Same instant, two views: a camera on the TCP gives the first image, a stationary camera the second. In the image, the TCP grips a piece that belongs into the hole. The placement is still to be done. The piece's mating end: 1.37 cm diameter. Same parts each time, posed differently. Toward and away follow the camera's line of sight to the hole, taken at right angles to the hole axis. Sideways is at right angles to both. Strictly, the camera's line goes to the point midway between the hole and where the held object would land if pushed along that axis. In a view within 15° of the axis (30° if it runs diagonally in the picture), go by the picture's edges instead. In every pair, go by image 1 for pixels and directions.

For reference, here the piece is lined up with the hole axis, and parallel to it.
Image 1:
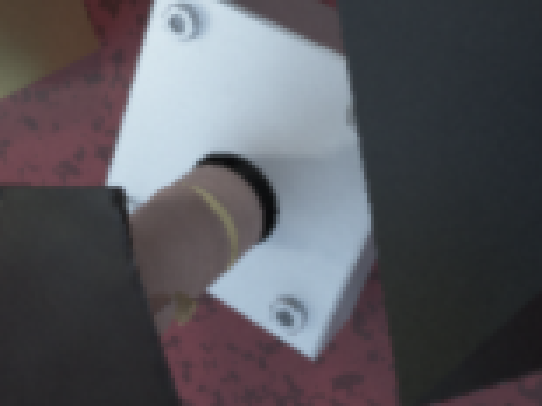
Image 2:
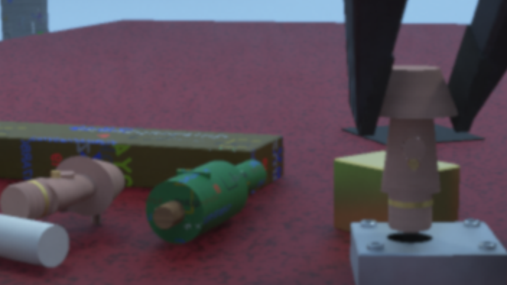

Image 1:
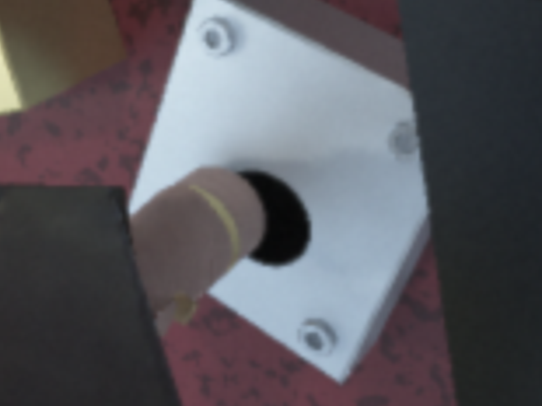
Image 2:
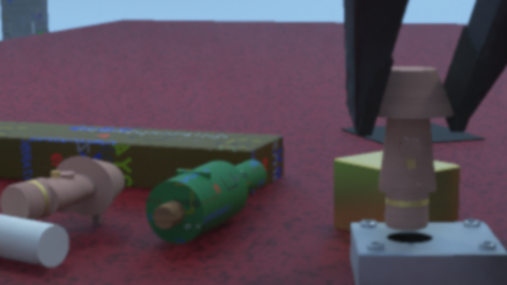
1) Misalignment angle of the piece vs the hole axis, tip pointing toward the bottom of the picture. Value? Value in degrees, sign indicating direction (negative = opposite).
0
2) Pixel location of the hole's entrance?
[262, 218]
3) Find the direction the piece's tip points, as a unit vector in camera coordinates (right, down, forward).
[0.61, -0.29, 0.74]

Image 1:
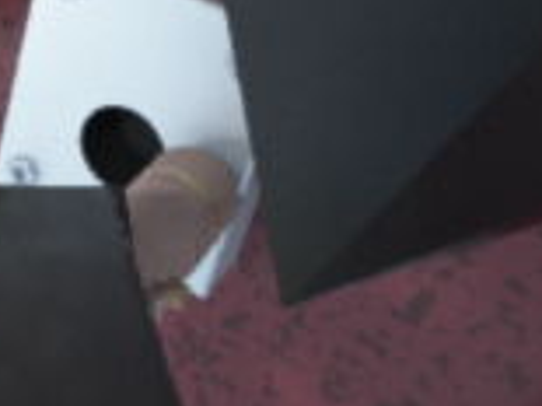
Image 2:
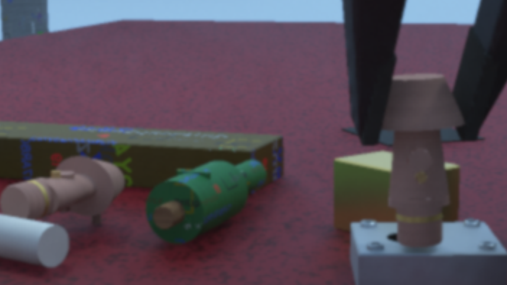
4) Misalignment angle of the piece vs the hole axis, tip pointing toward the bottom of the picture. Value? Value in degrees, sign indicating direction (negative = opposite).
-2
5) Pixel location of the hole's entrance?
[121, 150]
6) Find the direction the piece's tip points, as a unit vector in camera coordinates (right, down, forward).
[0.51, -0.36, 0.78]
